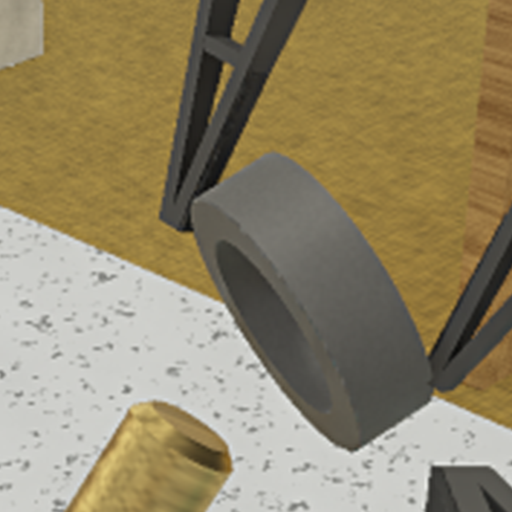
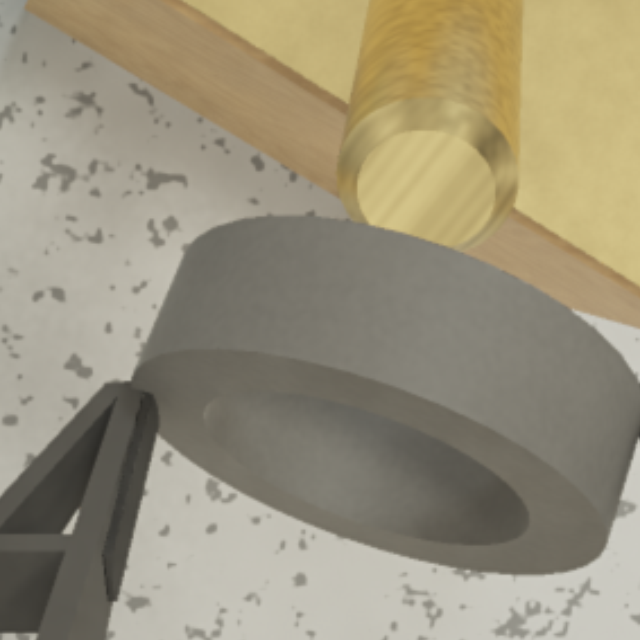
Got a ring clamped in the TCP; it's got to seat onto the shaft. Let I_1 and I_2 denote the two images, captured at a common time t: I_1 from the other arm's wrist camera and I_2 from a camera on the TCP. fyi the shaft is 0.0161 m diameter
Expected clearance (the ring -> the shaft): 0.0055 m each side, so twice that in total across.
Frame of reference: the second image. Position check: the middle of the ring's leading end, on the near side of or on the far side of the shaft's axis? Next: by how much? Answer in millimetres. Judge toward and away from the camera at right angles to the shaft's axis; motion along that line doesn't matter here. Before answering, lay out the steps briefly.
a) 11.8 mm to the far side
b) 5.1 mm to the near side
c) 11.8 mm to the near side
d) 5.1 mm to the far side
The second image: leading end at [410, 347], shaft at [426, 191]
The first image: leading end at [272, 327], shaft at [190, 425]
Let g be the gap along the axis, d the offset away from the second image's camera, and s the offset to the right in the second image
s ≈ 0.1 mm
In the second image it looks 12.6 mm out along the axis: 0.51 g + 0.86 d = 12.6
In the first image it looks 16.7 mm out along the axis: 0.97 g + 0.21 d + 0.1 s = 16.7
Solving: g = 16.1 mm, d = 5.1 mm
So: d
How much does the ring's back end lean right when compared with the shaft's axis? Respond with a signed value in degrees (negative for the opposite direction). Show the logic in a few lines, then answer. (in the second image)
Leading end at [410, 347]
10 mm back along its center line: [370, 457]
If it were straight, that would be at [402, 424]
The difference has a component of 27.9 px left
At about 12.88 px/mm, that's 27.9 / 12.88 = 2.2 mm
Its back end leans asin(2.2 / 10) = 13° that way, so its leading end points right
So: -13
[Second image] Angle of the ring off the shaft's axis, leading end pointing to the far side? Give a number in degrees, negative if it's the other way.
-30
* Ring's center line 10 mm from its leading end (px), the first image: [335, 286]
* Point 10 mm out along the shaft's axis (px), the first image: [231, 362]
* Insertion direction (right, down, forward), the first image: [-0.51, 0.81, 0.31]
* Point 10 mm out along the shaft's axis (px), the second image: [419, 254]
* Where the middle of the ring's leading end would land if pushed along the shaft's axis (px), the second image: [422, 241]
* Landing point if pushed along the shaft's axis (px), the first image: [207, 427]
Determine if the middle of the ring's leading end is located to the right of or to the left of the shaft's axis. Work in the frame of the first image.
Right
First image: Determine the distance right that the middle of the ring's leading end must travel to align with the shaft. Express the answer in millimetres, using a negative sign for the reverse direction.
-2.0
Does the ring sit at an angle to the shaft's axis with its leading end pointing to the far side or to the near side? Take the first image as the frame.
Near side
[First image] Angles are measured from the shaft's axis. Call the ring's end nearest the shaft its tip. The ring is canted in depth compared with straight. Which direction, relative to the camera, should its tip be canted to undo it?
Away from the camera
